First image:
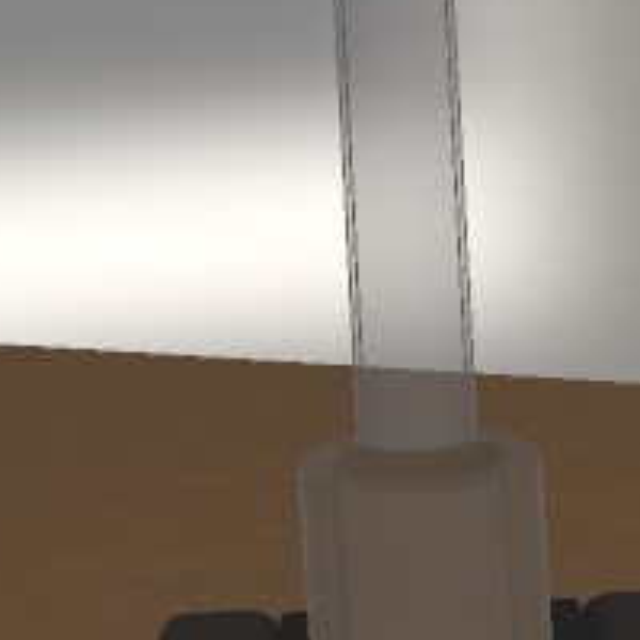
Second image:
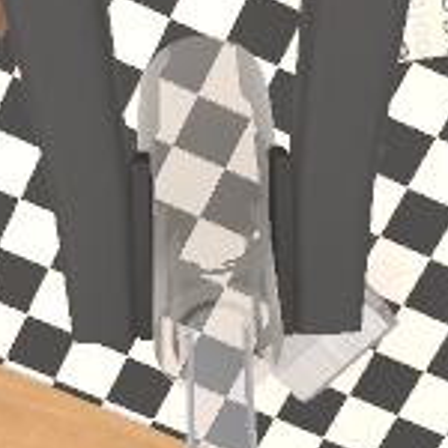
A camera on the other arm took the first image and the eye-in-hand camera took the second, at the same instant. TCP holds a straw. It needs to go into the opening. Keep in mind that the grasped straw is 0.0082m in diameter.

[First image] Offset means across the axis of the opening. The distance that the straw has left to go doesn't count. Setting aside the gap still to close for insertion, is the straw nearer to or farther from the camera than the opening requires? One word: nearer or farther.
nearer
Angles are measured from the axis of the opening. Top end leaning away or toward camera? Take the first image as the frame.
away
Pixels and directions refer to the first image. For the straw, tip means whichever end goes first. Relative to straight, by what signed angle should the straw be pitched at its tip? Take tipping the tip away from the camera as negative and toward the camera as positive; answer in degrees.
-5°
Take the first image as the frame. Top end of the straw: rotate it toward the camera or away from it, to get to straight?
Toward
